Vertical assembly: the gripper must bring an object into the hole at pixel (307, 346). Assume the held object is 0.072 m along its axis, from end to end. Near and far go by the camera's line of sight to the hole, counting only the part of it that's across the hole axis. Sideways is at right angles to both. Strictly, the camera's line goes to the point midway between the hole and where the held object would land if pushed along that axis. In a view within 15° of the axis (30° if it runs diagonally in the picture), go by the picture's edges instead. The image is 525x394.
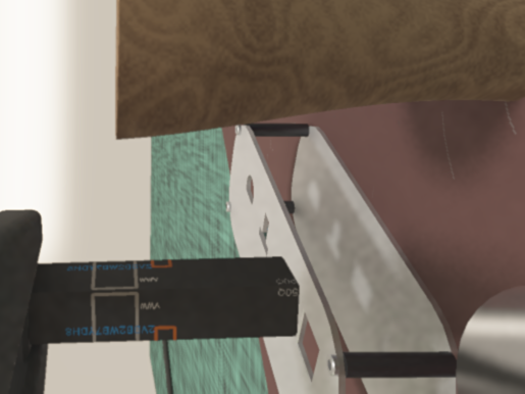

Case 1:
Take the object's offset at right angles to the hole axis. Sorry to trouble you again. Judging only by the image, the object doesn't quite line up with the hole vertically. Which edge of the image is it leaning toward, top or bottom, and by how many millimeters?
Top, 10.2 mm
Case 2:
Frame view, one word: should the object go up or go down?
down
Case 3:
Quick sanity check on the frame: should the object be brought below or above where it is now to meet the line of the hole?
Below
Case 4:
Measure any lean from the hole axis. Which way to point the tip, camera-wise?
Away from the camera.
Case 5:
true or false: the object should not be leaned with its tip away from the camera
false
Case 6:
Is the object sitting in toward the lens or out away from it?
in
